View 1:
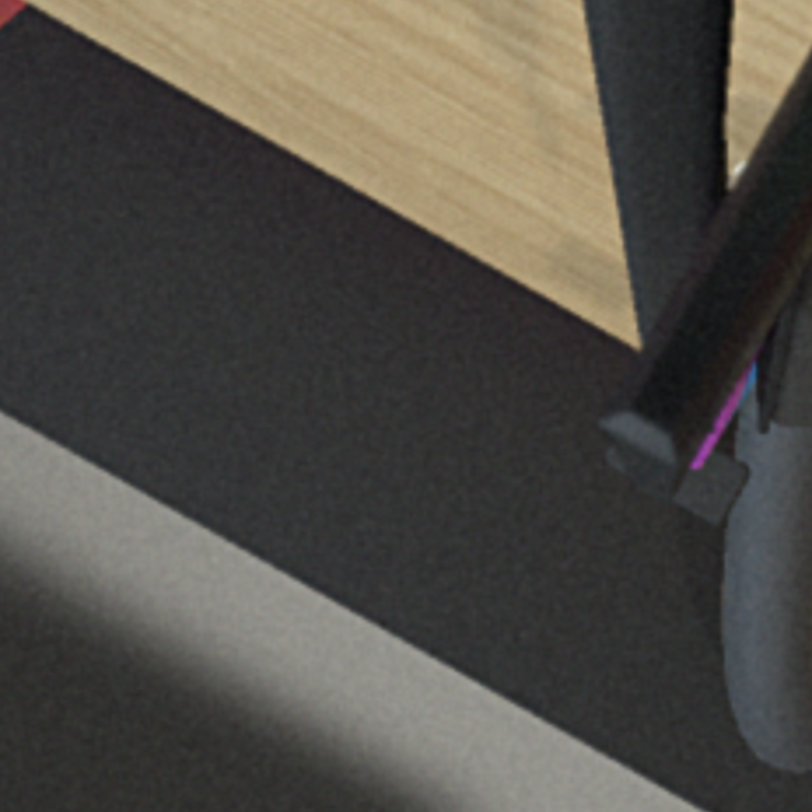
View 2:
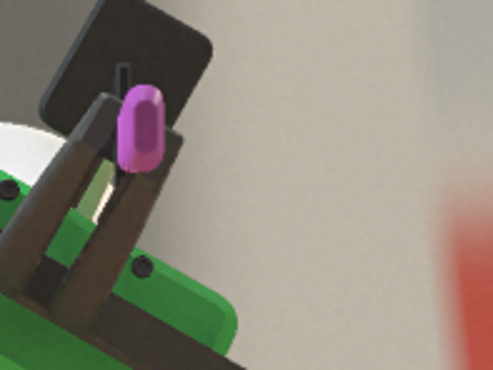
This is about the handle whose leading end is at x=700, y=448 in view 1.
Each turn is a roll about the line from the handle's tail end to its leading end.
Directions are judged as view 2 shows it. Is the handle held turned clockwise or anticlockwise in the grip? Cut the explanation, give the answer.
Anticlockwise
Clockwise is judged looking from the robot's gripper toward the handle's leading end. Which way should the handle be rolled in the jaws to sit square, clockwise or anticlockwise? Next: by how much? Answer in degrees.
Anticlockwise, 30°
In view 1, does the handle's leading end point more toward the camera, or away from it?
Away
